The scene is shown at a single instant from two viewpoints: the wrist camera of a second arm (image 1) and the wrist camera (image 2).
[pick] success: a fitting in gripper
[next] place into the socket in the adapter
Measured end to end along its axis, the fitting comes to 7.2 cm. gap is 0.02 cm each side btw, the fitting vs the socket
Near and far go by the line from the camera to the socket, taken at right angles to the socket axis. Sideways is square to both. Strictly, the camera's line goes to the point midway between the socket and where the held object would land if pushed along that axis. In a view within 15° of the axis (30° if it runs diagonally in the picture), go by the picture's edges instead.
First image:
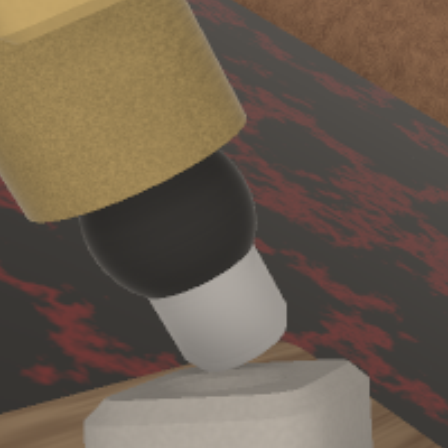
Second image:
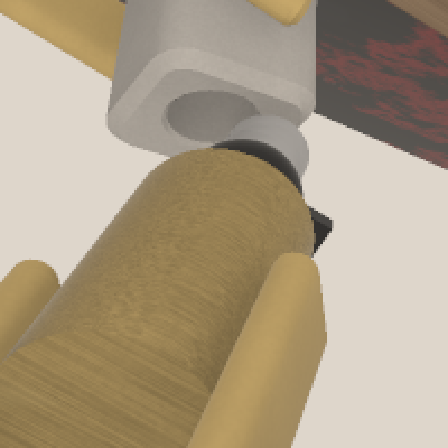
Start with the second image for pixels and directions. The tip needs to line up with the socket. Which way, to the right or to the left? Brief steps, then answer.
Tip at (271, 146), socket at (212, 120)
Gap along the axis ≈ 3.0 mm
Pushed straight in, it lands at (271, 132)
Its miss has a component of 60.4 px to the right
Scale that way ≈ 5.9 px/mm
Offset = 60.4 / 5.9 = 10.2 mm
Answer: left
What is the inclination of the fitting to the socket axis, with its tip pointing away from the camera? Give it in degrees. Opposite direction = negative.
25
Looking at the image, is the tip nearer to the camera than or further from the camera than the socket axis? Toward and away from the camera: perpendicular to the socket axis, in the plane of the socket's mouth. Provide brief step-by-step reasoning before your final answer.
The second image: tip at (271, 146), socket at (212, 120)
The first image: tip at (244, 343), socket at (226, 379)
Let g be the gap along the axis, d the offset away from the second image's camera, and s the offset to the right in the second image
s ≈ 10.2 mm
In the second image it looks 4.1 mm out along the axis: 0.79 g + 0.61 d - 0.02 s = 4.1
In the first image it looks 2.5 mm across the axis (right is positive): 1.0 d - 0.06 s = 2.5
Solving: g = 3.0 mm, d = 3.1 mm
Answer: further
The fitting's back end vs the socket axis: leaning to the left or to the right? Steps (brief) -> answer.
Tip at (271, 146)
50 mm back along its center line: (171, 319)
If it were straight, that would be at (259, 427)
The difference has a component of 95.1 px to the left
At about 7.57 px/mm, that's 95.1 / 7.57 = 12.6 mm
Its back end leans asin(12.6 / 50) = 15° that way, so its tip points to the right
Answer: left
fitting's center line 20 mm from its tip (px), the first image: (171, 218)
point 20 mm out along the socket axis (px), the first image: (217, 220)
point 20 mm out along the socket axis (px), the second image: (203, 219)
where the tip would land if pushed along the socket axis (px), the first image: (245, 366)
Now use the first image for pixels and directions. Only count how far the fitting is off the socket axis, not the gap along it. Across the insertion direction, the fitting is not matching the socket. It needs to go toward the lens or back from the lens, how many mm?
Toward the lens, 10.4 mm.
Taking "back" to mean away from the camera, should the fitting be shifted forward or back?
forward
